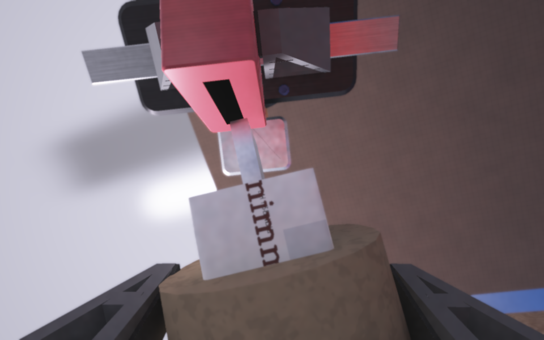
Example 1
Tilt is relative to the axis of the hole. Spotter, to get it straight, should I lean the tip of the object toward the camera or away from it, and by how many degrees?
Away from the camera, 2°
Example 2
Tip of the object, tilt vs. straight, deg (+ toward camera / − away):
2°
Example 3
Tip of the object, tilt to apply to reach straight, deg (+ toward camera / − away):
-2°
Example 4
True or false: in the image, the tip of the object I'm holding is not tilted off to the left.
False
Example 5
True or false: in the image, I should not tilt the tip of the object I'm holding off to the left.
True
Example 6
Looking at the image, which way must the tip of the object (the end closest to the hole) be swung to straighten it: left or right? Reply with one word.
right
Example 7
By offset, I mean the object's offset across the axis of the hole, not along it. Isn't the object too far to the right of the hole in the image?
Yes
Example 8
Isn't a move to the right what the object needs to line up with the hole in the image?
No
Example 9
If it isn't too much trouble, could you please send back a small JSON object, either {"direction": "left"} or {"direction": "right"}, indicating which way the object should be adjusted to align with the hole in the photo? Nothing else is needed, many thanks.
{"direction": "left"}
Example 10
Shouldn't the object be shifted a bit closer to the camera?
Yes
